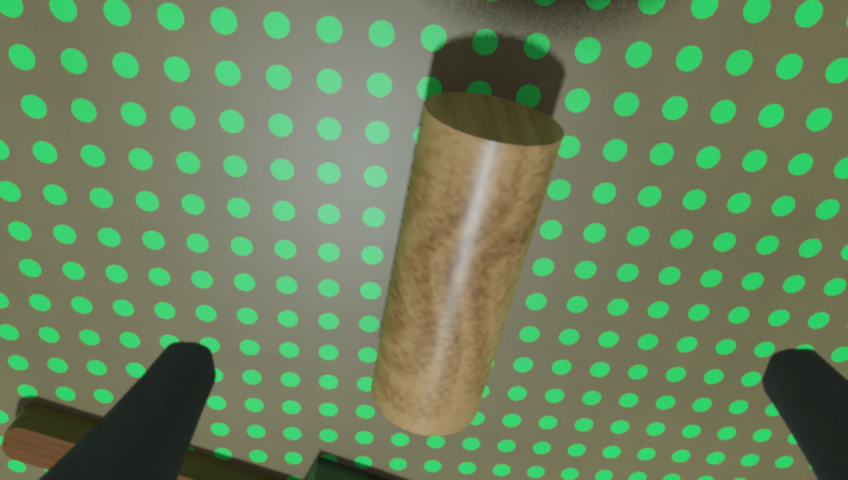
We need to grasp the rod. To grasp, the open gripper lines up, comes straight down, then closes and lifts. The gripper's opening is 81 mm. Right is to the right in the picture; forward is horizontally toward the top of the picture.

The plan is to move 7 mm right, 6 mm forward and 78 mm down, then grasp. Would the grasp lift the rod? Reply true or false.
true

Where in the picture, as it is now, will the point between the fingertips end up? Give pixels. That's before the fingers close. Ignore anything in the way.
(492, 137)

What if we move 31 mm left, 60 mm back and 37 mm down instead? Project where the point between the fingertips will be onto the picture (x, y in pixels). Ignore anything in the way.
(338, 448)

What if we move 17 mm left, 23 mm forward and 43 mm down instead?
(388, 114)

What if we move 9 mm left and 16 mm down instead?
(426, 303)

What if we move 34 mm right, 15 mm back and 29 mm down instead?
(642, 324)
